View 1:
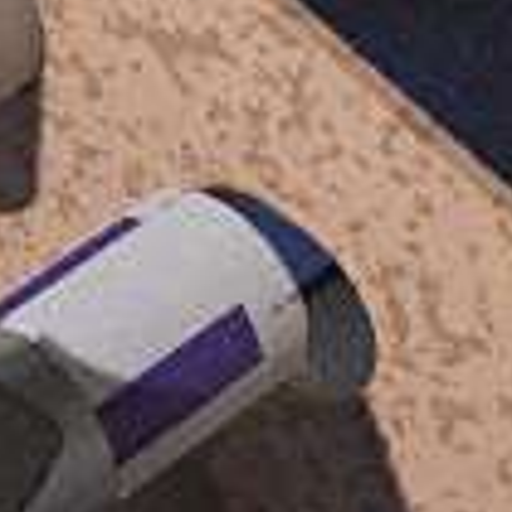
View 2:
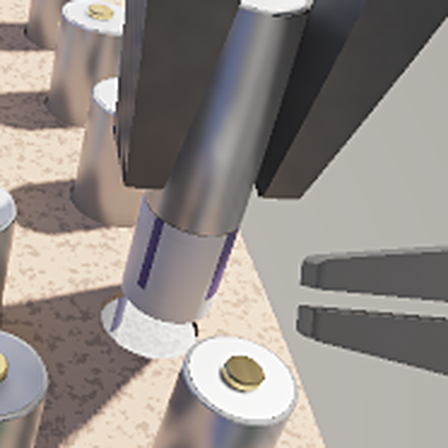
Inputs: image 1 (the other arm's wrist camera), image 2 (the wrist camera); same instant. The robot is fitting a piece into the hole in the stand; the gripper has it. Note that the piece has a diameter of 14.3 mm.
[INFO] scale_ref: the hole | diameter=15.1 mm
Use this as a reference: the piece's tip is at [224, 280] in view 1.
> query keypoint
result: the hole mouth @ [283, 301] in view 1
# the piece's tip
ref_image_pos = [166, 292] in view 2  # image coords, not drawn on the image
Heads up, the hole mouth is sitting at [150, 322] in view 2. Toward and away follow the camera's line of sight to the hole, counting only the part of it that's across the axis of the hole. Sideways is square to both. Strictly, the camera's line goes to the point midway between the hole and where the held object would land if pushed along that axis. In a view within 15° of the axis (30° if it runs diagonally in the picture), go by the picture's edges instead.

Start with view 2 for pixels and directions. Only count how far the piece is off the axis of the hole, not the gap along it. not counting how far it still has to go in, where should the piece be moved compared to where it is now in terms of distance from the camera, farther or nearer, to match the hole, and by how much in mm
nearer, 4 mm

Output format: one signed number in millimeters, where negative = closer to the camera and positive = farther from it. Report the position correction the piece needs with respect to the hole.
-4

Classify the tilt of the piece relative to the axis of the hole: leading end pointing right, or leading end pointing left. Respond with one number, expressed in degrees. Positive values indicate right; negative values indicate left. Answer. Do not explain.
0
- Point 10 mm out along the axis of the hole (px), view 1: [173, 381]
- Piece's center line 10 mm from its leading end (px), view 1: [111, 361]
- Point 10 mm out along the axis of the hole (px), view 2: [165, 271]
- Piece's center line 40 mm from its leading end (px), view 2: [235, 57]
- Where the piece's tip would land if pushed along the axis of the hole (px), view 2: [161, 310]
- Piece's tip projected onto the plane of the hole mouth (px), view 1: [262, 253]

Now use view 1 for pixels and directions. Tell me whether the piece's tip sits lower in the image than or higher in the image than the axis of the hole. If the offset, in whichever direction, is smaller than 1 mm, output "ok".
Higher

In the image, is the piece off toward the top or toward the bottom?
Top
